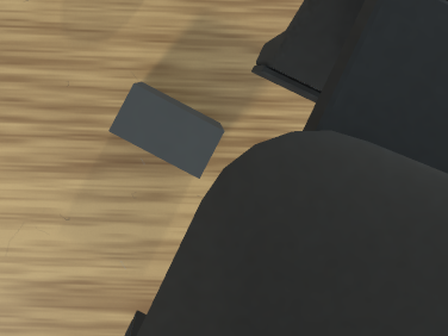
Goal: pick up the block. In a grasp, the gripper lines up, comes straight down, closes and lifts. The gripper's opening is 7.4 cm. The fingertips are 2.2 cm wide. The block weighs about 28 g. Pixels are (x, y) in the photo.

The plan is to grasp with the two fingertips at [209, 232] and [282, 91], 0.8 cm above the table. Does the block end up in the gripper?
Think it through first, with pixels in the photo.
Way in: clear.
Between the pads: nothing. They close 0.7 cm to the side of it.
Answer: No
